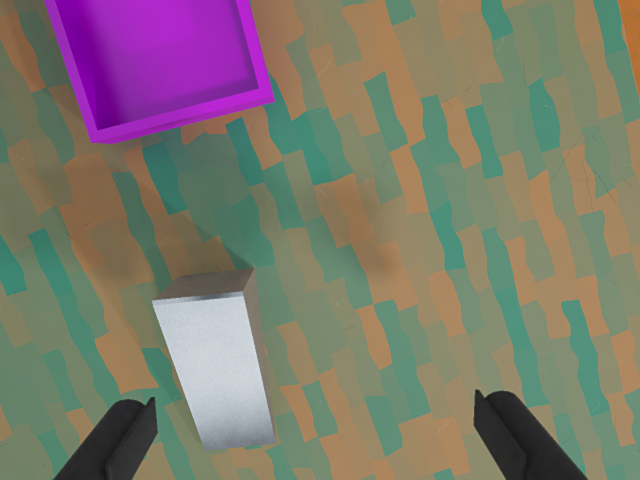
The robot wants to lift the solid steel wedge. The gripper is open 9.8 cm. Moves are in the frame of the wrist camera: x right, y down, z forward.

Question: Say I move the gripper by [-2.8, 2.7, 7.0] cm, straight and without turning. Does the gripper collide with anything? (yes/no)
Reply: no

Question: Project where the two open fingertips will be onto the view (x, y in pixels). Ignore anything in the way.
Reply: [148, 417] and [363, 412]

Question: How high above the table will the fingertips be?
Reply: 2.0 cm
